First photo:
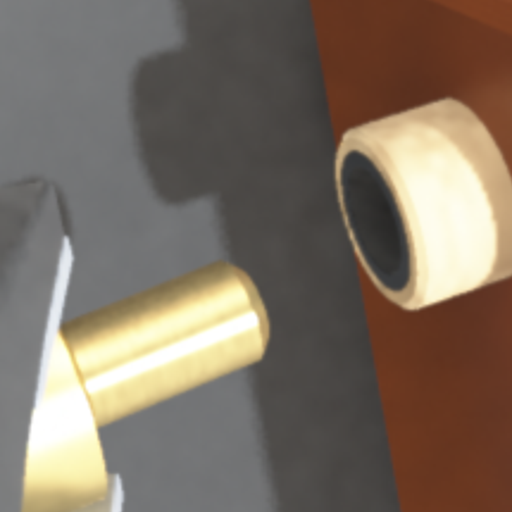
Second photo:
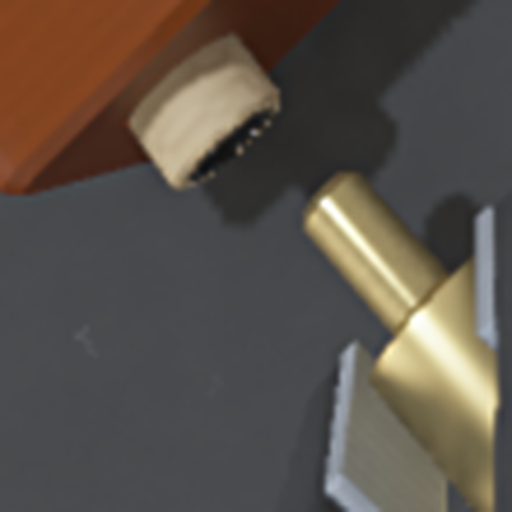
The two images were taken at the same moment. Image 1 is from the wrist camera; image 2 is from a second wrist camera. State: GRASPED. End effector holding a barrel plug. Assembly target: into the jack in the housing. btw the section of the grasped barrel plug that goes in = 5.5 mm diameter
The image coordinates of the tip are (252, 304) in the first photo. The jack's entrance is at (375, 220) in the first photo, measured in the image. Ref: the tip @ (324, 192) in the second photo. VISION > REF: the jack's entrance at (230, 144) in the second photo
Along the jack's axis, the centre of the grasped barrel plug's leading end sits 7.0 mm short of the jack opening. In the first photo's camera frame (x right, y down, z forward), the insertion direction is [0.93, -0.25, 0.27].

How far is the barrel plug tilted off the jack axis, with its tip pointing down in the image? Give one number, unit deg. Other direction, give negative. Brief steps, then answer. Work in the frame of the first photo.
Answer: Tip at (252, 304)
10 mm back along its center line: (77, 376)
If it were straight, that would be at (74, 364)
The difference has a component of 12.5 px down in the image
At about 20.14 px/mm, that's 12.5 / 20.14 = 0.6 mm
Its back end leans asin(0.6 / 10) = 3° that way, so its tip points up in the image
Final answer: -3
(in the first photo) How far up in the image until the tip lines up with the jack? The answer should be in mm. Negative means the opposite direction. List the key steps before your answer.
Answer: Tip at (252, 304), jack at (375, 220)
Gap along the axis ≈ 7.0 mm
Pushed straight in, it lands at (372, 263)
Its miss has a component of 40.1 px down in the image
Scale that way ≈ 19.39 px/mm
Offset = 40.1 / 19.39 = 2.1 mm
Final answer: 2.1
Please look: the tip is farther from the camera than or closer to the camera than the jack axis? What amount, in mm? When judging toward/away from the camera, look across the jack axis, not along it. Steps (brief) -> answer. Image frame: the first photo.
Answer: The first photo: tip at (252, 304), jack at (375, 220)
The second photo: tip at (324, 192), jack at (230, 144)
Let g be the gap along the axis, d the offset away from the first photo's camera, and s the offset downward in the first photo
s ≈ 2.1 mm
In the first photo it looks 7.5 mm out along the axis: 0.94 g + 0.35 d = 7.5
In the second photo it looks 3.2 mm across the axis (right is positive): 0.74 d + 0.67 s = 3.2
Solving: g = 7.1 mm, d = 2.4 mm
Final answer: Farther, 2.4 mm
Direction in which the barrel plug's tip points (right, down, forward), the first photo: [0.92, -0.31, 0.25]
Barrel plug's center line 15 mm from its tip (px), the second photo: (469, 358)
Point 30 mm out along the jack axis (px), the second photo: (500, 509)
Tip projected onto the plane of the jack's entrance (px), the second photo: (265, 114)
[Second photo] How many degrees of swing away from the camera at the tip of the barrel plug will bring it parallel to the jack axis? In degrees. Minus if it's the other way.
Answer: -1
